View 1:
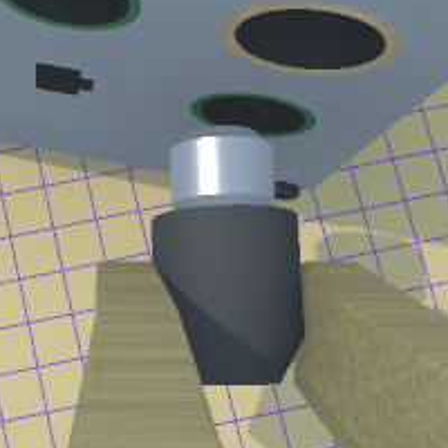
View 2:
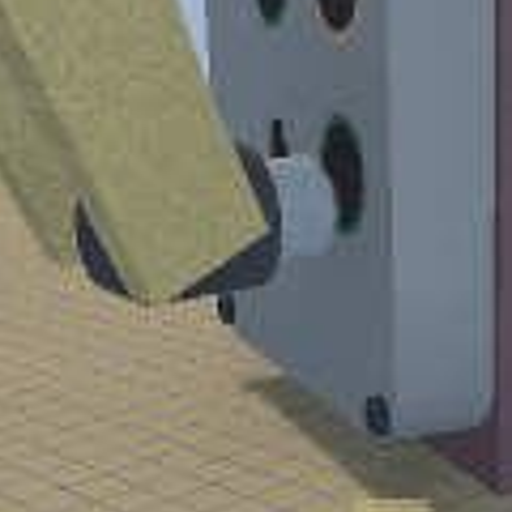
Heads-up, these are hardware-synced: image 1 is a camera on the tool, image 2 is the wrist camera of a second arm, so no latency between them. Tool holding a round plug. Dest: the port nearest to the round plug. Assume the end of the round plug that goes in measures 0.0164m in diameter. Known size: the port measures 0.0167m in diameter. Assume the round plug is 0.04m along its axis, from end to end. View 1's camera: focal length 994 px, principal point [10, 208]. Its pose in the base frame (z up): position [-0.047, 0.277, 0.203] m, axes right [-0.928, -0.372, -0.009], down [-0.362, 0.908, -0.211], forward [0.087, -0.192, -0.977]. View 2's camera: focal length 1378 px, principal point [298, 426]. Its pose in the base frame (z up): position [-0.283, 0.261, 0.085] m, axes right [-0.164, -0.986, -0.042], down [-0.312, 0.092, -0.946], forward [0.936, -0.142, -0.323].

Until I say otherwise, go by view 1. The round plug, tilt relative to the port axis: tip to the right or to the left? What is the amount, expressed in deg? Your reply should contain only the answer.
Left, 11°
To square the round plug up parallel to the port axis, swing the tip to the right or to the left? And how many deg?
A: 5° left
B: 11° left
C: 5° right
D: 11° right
D
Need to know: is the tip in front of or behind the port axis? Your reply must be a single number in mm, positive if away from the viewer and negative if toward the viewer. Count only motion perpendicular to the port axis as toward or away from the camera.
4.3
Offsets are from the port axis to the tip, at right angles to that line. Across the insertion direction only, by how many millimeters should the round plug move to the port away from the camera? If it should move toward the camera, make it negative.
-4.3 mm
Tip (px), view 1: [219, 135]
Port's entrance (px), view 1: [252, 115]
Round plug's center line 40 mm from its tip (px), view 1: [230, 383]
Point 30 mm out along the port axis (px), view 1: [224, 299]
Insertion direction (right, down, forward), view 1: [0.19, -0.96, 0.21]
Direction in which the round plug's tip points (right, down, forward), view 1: [0.00, -0.98, 0.20]
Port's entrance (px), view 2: [342, 174]
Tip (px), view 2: [319, 204]
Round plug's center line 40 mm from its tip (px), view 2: [95, 238]
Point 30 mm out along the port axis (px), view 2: [162, 192]
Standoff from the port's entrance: 2.6 mm
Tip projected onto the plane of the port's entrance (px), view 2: [334, 202]
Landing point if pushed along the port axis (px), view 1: [222, 120]
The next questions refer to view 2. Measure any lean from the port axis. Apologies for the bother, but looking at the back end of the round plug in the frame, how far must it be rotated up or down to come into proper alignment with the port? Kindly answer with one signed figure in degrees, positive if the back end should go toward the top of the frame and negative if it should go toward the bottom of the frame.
+2°
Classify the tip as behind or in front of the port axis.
Behind
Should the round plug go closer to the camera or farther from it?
Closer
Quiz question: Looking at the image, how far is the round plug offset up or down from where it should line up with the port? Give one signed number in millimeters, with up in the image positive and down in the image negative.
-4.3 mm
